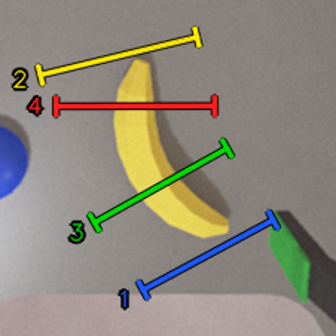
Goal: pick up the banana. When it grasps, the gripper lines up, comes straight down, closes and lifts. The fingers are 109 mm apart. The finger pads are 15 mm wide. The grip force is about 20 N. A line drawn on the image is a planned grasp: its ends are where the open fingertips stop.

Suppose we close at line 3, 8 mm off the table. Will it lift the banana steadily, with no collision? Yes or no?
Yes
